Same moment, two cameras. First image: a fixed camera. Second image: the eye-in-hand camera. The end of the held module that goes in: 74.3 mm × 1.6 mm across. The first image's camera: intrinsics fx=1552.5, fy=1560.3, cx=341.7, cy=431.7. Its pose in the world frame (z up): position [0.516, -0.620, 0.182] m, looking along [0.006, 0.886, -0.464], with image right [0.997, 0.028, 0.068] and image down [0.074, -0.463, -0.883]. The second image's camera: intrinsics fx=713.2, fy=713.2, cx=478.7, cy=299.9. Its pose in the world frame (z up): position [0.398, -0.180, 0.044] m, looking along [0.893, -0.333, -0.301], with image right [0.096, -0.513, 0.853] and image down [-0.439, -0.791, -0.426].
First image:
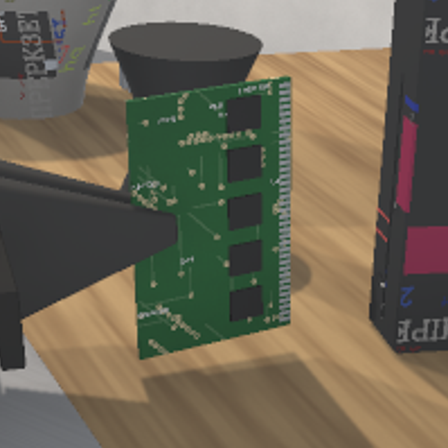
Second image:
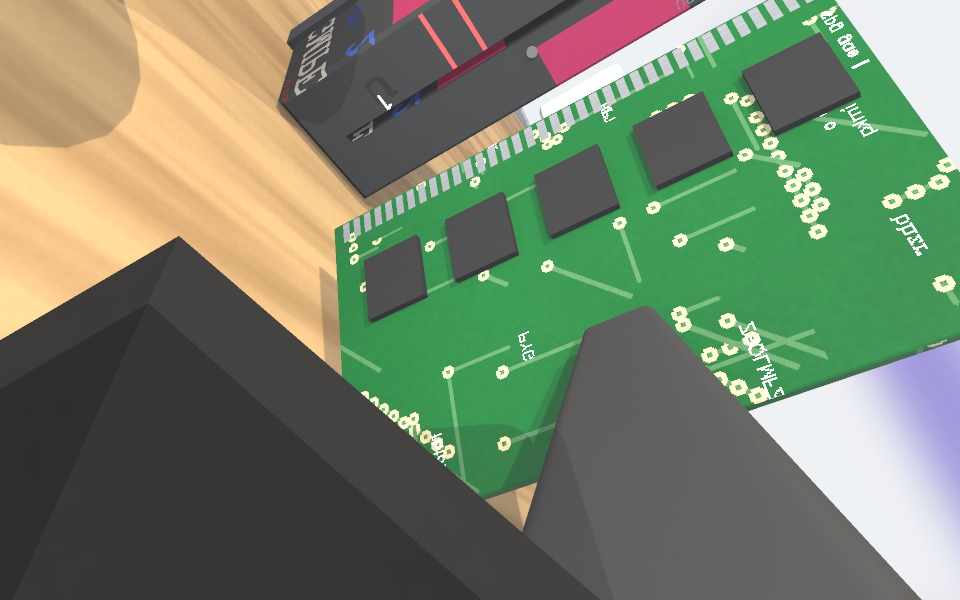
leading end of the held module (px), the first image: (289,204)
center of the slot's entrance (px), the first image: (392,201)
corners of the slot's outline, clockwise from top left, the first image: (401,77), (403,79), (383,316), (381,313)
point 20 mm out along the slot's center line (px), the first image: (326,203)
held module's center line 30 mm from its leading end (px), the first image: (195,223)
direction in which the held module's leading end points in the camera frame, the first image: [0.85, -0.24, 0.46]
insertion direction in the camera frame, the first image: [0.95, -0.08, 0.29]
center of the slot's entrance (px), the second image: (521,33)
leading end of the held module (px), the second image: (547,120)
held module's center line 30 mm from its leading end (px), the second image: (599,294)
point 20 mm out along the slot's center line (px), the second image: (536,85)
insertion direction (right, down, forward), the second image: [-0.07, -0.67, 0.74]
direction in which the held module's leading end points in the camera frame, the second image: [-0.15, -0.82, 0.55]
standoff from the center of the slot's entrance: 31.0 mm
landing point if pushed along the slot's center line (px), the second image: (521,33)
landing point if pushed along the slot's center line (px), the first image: (392,201)
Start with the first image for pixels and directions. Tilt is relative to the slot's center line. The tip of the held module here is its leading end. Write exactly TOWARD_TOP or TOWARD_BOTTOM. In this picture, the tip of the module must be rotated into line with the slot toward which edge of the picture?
TOWARD_BOTTOM
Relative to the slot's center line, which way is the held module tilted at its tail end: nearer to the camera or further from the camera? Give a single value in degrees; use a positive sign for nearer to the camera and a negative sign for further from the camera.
+13
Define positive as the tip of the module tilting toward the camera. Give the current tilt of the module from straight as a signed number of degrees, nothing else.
-13
